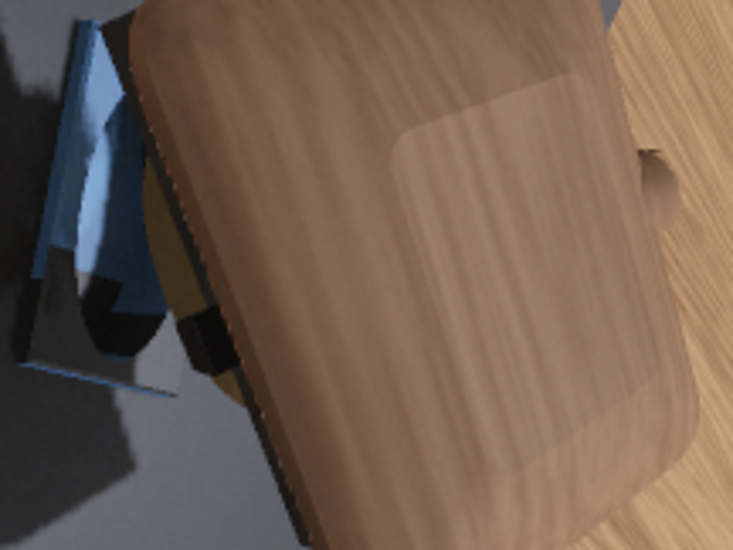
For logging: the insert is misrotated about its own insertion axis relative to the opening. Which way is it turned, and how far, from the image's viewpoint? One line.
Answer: counterclockwise 35 degrees

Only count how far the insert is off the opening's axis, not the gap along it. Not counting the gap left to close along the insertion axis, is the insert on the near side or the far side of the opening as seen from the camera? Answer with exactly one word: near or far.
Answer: near

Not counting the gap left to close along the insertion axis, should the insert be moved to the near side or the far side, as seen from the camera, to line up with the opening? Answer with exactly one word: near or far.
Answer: far

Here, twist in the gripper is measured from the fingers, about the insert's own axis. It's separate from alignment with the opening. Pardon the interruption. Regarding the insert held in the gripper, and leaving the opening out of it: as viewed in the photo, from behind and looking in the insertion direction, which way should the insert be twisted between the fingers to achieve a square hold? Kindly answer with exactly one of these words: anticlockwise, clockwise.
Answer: clockwise

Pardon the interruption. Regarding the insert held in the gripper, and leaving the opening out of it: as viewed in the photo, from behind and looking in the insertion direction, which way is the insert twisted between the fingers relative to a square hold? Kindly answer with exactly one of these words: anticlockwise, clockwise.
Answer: anticlockwise

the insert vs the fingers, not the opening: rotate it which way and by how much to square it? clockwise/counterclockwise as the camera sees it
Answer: clockwise, 26°

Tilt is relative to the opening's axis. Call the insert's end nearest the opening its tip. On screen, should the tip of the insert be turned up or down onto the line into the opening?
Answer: up

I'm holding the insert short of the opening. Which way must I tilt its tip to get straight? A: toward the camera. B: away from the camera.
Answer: A

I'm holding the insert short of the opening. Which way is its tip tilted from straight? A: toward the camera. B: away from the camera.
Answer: B

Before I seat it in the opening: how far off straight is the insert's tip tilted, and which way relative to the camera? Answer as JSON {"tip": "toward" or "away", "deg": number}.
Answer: {"tip": "away", "deg": 7}

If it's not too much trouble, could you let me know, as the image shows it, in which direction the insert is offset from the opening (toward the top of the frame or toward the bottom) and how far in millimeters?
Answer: Toward the bottom of the frame, 6.1 mm

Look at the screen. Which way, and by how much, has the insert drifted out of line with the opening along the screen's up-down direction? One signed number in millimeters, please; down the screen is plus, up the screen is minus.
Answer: +6.1 mm
